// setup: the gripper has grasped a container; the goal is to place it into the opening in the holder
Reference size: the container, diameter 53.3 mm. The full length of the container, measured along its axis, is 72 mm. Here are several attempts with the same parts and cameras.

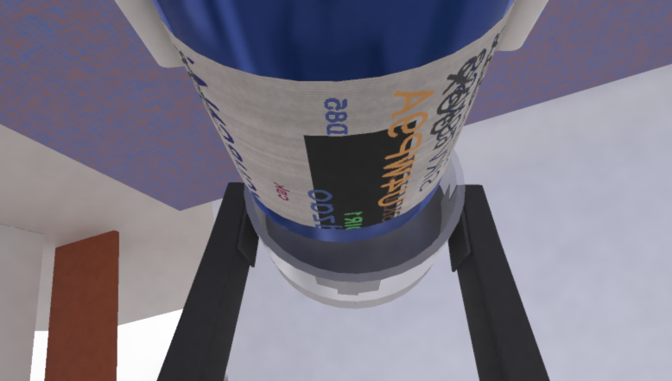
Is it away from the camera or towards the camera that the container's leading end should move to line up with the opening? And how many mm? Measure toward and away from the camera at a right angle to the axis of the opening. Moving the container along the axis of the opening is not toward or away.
Away, 0.2 mm
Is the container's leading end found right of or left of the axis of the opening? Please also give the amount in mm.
Left, 3.0 mm
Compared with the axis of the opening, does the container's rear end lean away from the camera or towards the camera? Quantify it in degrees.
0°
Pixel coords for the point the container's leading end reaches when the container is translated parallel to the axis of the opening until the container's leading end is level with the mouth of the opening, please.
[342, 176]

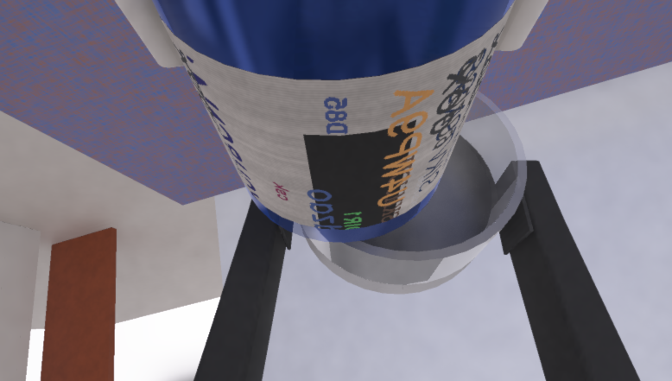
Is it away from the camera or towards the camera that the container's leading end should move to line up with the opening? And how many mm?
Away, 4.7 mm
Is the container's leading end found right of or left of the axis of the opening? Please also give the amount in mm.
Left, 16.5 mm
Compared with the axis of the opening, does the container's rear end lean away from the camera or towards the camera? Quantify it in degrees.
0°
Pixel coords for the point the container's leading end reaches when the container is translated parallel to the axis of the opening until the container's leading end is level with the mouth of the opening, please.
[341, 156]

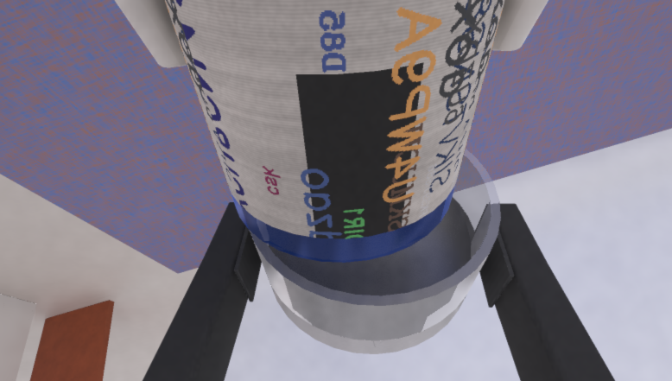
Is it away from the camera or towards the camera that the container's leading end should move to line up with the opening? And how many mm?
Away, 1.5 mm
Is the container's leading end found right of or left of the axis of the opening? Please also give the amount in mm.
Left, 7.2 mm
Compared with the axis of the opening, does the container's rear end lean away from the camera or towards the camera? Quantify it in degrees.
Away, 5°
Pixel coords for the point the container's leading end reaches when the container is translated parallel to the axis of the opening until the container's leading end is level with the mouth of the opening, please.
[342, 193]

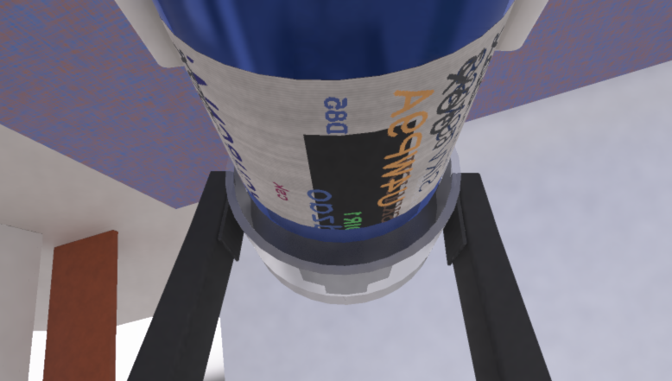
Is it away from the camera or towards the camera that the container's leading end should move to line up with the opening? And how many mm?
0.0 mm
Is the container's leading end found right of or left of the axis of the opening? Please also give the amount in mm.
0.0 mm
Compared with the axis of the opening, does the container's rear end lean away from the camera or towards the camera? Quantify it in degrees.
0°
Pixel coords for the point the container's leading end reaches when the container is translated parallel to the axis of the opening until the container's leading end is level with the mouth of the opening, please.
[341, 162]
